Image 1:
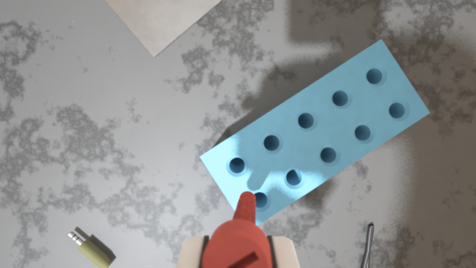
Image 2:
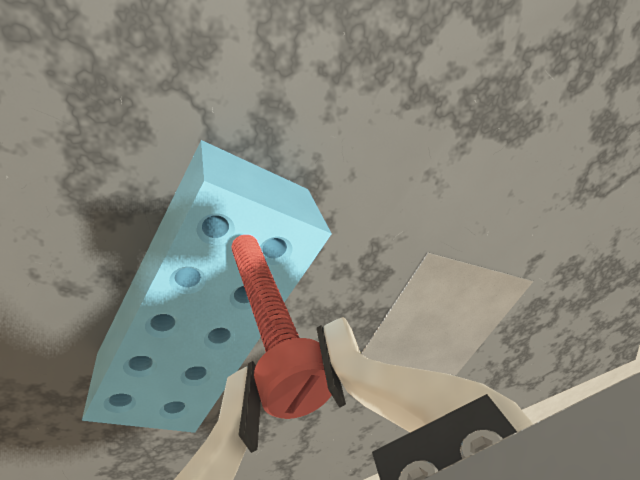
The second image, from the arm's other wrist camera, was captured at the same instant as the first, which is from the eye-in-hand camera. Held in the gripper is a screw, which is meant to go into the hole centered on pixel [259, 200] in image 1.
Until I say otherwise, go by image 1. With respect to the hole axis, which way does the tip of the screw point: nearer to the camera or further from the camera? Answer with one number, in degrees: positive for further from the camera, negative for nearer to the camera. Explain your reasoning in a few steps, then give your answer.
If it were straight, the screw would be seen about 17° from end-on
It's seen about 15° from end-on
Its tail end leans 17 - 15 = 2° nearer to the camera, so its tip points further from the camera
Answer: 2
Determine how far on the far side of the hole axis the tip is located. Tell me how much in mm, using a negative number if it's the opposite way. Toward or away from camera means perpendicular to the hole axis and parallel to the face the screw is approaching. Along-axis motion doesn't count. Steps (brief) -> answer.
Image 1: tip at [247, 199], hole at [259, 200]
Image 2: tip at [244, 245], hole at [215, 229]
Let g be the gap along the axis, d the offset away from image 1's camera, and s the offset to the right in image 1
s ≈ -7.0 mm
In image 1 it looks -3.1 mm out along the axis: 0.31 g + 0.95 d + 0.08 s = -3.1
In image 2 it looks 6.7 mm out along the axis: 0.53 g - 0.64 d + 0.56 s = 6.7
Solving: g = 12.1 mm, d = -6.6 mm
Answer: -6.6
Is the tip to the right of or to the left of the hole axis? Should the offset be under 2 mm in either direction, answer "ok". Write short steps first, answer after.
Tip at [247, 199], hole at [259, 200]
Gap along the axis ≈ 12.0 mm
Pushed straight in, it lands at [246, 193]
Its miss has a component of 10.9 px to the left
Scale that way ≈ 1.57 px/mm
Offset = 10.9 / 1.57 = 6.9 mm
Answer: left
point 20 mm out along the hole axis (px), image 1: [263, 212]
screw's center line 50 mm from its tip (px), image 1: [241, 238]
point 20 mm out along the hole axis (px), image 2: [219, 260]
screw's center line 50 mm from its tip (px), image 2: [282, 343]
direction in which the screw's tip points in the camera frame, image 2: [-0.33, -0.51, 0.79]
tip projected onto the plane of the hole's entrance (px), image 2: [241, 227]
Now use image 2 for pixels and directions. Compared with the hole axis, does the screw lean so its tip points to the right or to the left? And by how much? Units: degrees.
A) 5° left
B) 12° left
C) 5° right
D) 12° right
A
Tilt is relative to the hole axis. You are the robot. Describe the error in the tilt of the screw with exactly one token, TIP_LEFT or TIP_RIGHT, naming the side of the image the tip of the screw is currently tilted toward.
TIP_LEFT
